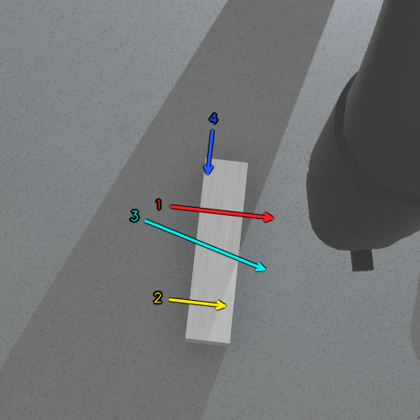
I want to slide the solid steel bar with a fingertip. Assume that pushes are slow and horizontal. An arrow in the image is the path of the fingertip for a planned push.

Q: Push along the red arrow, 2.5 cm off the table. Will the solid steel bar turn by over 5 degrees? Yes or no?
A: Yes
